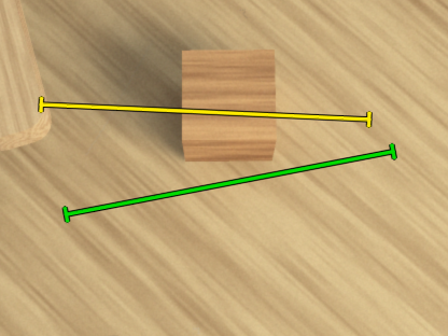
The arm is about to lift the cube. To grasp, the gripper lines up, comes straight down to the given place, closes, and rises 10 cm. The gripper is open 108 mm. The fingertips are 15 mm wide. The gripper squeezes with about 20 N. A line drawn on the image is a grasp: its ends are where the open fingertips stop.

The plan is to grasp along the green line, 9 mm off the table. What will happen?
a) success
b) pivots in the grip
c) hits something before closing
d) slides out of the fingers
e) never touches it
d
